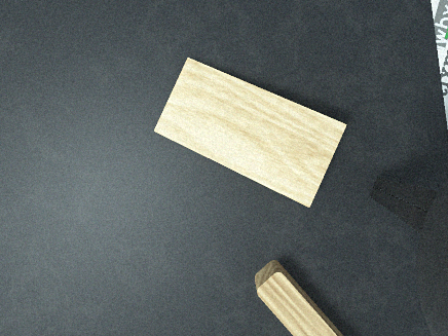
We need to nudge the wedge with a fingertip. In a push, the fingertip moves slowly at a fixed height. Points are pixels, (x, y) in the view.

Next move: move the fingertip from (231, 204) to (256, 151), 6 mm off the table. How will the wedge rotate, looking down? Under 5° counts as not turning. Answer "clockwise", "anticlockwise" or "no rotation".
no rotation
